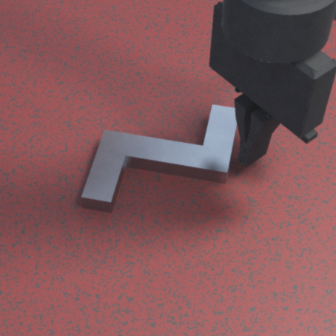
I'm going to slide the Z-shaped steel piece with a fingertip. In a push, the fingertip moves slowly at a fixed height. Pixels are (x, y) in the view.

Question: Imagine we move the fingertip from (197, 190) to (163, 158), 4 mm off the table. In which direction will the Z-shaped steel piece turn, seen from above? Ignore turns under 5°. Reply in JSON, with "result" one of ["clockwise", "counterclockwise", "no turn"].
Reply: {"result": "counterclockwise"}
